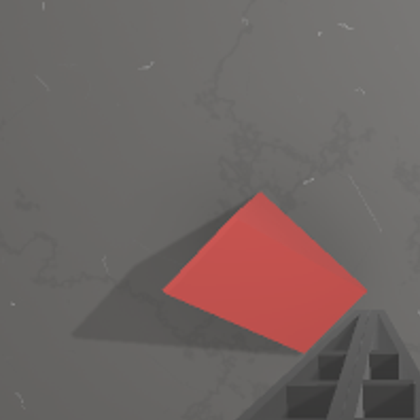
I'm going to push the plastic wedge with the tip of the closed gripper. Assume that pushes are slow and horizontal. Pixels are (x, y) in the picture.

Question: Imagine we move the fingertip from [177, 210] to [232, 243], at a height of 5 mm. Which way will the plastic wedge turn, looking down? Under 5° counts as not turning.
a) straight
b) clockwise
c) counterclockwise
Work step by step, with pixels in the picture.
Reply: In the picture, it goes mostly right.
The center of mass is at [260, 269]. Projected to the push's height, it's at [265, 262].
The push's line passes through the center of mass.
Pushing right, through the center of mass, slides it with almost no turn.
Answer: a
